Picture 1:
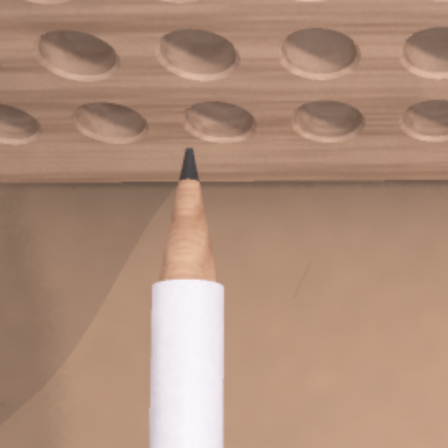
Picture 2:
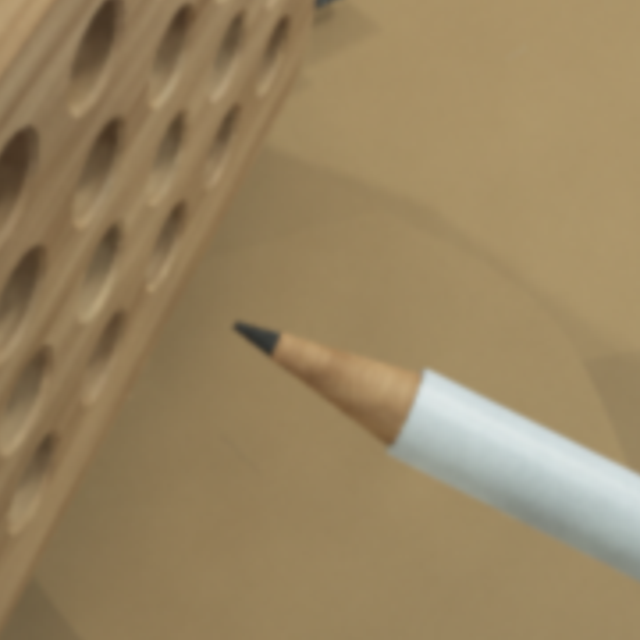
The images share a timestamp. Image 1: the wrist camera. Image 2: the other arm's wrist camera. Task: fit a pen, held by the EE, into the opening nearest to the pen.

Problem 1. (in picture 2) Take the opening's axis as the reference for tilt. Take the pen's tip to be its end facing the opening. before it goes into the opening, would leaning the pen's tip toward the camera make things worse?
yes
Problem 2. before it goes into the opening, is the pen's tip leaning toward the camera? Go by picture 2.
yes
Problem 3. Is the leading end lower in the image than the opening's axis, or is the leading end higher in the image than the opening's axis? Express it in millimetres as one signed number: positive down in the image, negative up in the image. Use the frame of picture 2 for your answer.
0
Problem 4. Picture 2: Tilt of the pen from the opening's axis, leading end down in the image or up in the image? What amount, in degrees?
up, 5 deg
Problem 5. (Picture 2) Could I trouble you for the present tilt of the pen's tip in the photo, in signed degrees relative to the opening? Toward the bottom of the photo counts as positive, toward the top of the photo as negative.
-5°
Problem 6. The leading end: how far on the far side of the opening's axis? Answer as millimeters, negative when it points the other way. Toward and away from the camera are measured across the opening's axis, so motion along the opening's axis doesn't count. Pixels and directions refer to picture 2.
0
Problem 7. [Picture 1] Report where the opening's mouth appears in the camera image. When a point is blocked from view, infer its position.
[197, 55]
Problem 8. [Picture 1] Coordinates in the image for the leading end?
[189, 148]
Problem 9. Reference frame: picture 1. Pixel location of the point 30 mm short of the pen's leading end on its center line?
[187, 357]
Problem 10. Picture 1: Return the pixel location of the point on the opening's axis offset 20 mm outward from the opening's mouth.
[187, 173]
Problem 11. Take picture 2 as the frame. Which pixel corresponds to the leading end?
[234, 324]
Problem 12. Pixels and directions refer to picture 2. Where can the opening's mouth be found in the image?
[102, 271]
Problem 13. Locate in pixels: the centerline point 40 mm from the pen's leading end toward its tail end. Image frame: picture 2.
[579, 498]
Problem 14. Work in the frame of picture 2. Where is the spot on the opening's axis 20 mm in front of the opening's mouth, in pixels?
[268, 338]
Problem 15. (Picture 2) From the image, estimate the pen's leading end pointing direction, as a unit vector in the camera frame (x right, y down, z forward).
[-0.89, -0.42, 0.16]
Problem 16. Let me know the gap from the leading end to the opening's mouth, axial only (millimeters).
16 mm
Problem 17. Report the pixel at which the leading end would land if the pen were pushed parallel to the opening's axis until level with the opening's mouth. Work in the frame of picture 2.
[102, 271]
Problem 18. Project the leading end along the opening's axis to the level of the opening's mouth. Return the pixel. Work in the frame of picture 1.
[197, 55]
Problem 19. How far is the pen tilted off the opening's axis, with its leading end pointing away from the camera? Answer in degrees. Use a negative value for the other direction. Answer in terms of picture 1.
-11
